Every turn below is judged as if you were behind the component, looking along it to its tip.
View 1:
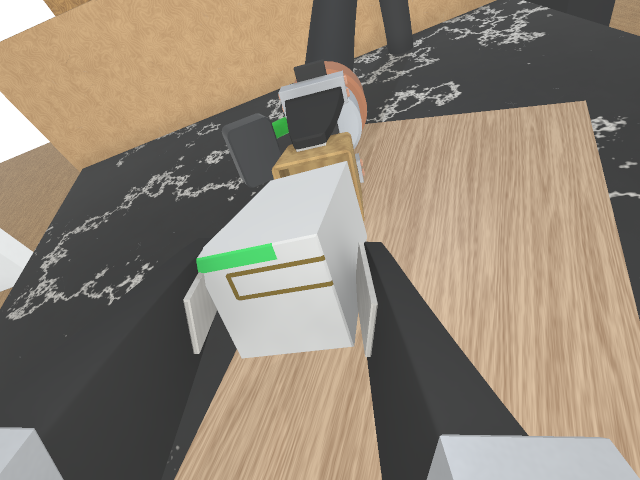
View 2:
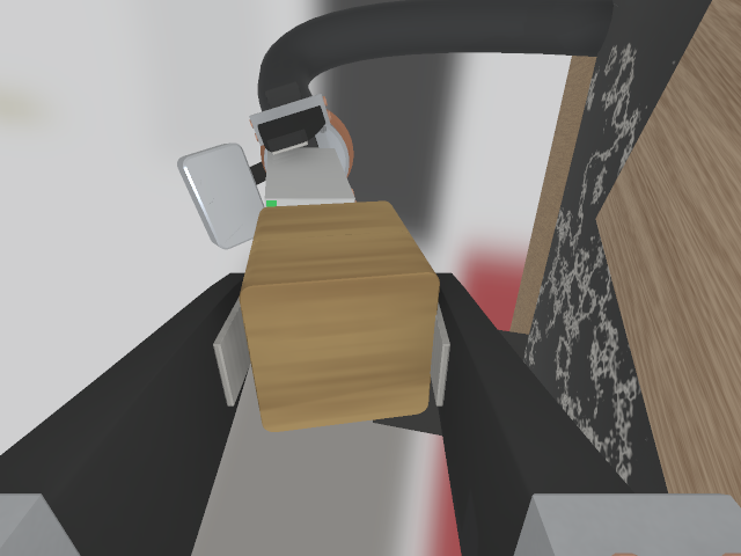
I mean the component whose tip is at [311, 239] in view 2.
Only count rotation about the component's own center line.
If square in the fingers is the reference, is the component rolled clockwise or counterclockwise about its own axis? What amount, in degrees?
18° counterclockwise
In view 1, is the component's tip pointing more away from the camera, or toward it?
Away
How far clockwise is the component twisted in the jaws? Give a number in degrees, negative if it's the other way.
-18
